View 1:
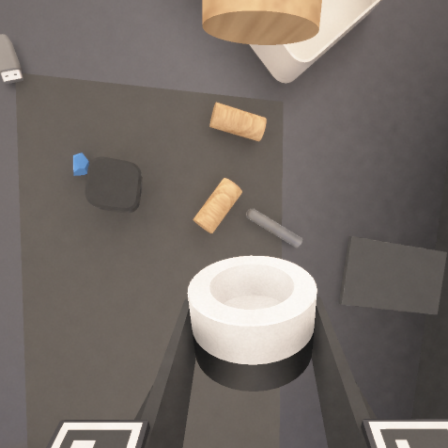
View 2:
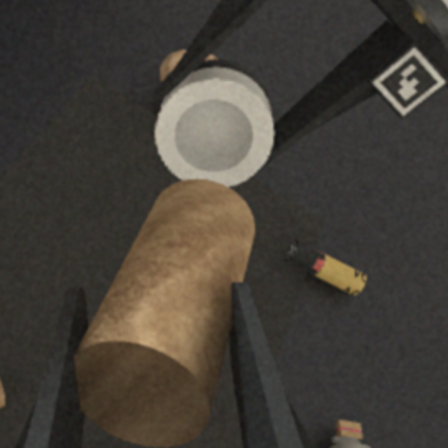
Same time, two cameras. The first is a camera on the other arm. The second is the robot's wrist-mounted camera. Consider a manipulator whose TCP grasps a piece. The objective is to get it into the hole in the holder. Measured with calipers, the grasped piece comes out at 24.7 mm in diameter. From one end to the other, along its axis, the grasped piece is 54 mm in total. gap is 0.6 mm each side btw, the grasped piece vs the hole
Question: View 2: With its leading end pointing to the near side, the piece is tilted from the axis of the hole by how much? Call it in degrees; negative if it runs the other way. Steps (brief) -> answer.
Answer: Leading end at x=202, y=224
50 mm back along its center line: x=143, y=378
If it were straight, that would be at x=187, y=374
The difference has a component of 12.5 px to the far side
At about 4.33 px/mm, that's 12.5 / 4.33 = 2.9 mm
Its back end leans asin(2.9 / 50) = 3° that way, so its leading end points to the near side
Answer: 3

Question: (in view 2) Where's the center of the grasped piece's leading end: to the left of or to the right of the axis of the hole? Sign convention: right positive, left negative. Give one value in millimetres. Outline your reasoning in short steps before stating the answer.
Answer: Leading end at x=202, y=224, hole at x=213, y=136
Gap along the axis ≈ 65.3 mm
Pushed straight in, it lands at x=212, y=125
Its miss has a component of 2.3 px left
Scale that way ≈ 3.04 px/mm
Offset = 2.3 / 3.04 = 0.8 mm
Answer: -0.8

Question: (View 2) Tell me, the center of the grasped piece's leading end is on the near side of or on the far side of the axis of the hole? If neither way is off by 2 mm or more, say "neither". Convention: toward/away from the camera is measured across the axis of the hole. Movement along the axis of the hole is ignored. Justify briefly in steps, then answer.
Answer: View 2: leading end at x=202, y=224, hole at x=213, y=136
View 1: leading end at x=260, y=30, hole at x=251, y=284
Let g be the gap along the axis, d the offset away from view 2's camera, and s the offset to the right in view 2
s ≈ -0.7 mm
In view 2 it looks 20.9 mm out along the axis: 0.38 g + 0.93 d = 20.9
In view 1 it looks 54.0 mm out along the axis: 0.85 g + 0.4 d - 0.35 s = 54.0
Solving: g = 65.2 mm, d = -4.2 mm
Answer: Near side

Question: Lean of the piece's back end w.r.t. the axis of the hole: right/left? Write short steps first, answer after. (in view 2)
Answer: Leading end at x=202, y=224
50 mm back along its center line: x=143, y=378
If it were straight, that would be at x=187, y=374
The difference has a component of 44.1 px left
At about 5.9 px/mm, that's 44.1 / 5.9 = 7.5 mm
Its back end leans asin(7.5 / 50) = 9° that way, so its leading end points right
Answer: Left
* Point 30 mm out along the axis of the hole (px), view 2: x=209, y=175
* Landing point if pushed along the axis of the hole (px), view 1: x=262, y=288

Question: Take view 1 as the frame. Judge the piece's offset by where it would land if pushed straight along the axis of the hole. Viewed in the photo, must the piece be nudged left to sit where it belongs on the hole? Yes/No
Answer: Yes

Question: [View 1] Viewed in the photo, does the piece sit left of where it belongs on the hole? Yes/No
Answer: No
